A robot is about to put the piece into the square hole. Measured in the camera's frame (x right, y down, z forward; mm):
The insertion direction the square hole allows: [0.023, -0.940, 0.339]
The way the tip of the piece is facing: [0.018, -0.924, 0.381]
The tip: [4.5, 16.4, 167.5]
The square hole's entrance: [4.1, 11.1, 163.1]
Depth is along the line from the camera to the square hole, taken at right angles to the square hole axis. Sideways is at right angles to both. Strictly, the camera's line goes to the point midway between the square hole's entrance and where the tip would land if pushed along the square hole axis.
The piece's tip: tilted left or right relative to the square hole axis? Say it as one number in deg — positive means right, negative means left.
0
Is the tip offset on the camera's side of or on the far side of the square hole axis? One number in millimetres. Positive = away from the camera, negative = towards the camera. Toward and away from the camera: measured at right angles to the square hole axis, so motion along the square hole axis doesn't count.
5.9
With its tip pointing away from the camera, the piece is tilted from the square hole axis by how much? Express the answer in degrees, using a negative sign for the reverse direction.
3
